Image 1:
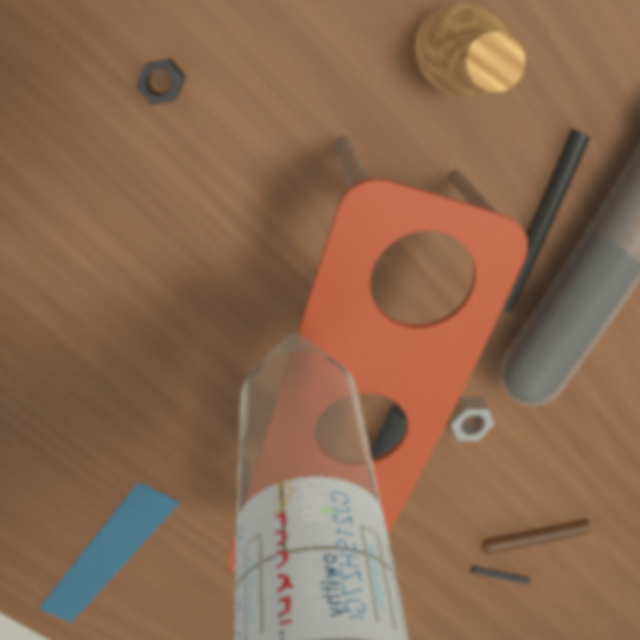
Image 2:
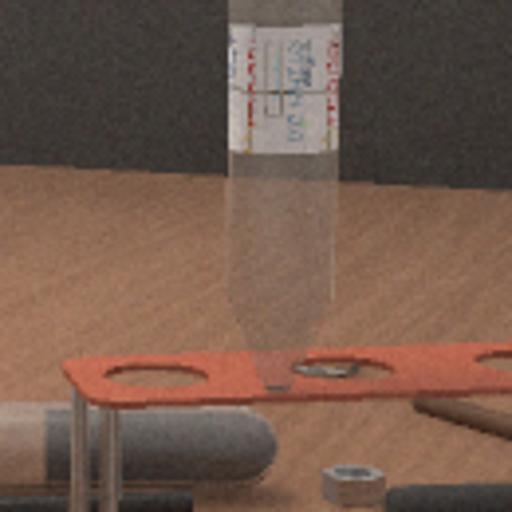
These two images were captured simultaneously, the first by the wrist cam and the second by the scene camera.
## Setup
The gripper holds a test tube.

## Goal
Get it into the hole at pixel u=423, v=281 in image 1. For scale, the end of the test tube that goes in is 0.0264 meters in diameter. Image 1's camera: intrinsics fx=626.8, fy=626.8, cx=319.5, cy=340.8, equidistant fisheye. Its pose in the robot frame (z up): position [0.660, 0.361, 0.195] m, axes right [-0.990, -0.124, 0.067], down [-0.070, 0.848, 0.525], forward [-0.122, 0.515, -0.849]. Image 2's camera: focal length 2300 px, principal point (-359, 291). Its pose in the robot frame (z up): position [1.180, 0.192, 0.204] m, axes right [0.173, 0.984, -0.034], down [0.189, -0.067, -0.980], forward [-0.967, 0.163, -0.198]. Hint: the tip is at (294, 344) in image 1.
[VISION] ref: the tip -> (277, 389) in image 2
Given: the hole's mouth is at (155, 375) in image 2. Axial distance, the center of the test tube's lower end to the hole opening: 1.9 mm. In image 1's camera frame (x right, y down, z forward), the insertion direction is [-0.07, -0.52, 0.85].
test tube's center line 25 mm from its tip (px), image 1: (299, 403)
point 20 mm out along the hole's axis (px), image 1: (442, 320)
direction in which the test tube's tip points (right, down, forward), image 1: [-0.08, -0.53, 0.84]
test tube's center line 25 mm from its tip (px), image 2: (279, 292)
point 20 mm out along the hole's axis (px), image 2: (156, 301)
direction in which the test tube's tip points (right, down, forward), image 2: [0.03, 0.98, 0.19]
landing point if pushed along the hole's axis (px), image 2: (277, 396)
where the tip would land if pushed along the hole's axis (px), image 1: (294, 340)
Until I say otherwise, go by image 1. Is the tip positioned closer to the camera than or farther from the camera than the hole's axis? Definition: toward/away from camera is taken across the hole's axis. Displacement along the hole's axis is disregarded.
farther
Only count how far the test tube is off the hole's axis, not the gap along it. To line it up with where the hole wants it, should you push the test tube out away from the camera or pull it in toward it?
Pull in
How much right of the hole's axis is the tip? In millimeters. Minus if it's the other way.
-36
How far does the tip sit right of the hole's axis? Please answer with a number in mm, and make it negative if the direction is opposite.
-36
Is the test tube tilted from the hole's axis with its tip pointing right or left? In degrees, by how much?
0.5 degrees left
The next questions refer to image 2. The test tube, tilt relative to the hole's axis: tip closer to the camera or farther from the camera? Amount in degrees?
0.7 degrees closer
